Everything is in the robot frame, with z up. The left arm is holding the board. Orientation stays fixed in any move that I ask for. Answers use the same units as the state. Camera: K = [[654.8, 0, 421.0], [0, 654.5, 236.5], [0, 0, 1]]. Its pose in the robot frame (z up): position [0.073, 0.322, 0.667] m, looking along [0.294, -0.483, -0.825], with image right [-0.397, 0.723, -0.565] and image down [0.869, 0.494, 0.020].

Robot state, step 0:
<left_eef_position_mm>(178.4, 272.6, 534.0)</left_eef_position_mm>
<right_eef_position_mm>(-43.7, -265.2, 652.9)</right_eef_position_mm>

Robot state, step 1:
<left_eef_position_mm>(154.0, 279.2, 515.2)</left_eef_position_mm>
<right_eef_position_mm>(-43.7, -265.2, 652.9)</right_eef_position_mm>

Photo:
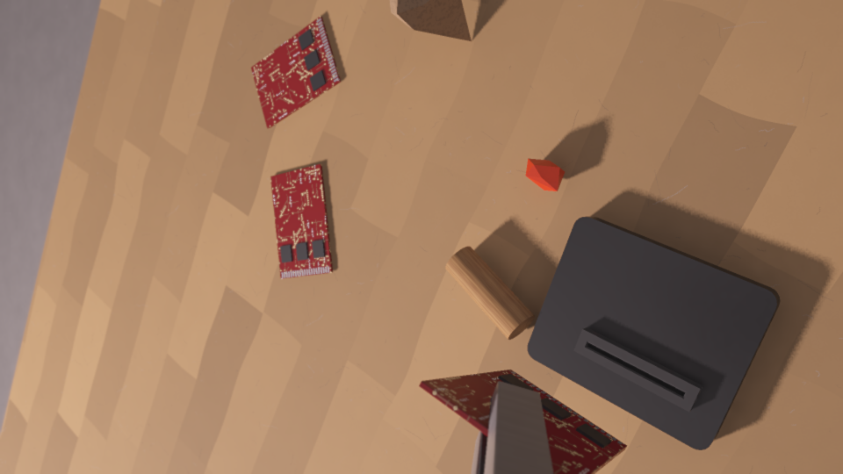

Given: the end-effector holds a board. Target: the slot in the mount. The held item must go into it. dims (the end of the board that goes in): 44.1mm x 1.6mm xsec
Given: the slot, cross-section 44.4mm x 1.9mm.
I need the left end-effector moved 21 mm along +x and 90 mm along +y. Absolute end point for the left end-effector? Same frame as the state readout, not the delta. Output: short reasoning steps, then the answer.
Now at (154.0, 279.2, 515.2)
Move by (21.0, 90.0, 0.0)
x: 154.0 + 21.0 = 175.0
y: 279.2 + 90.0 = 369.2
z: 515.2 + 0.0 = 515.2
Final answer: (175.0, 369.2, 515.2)
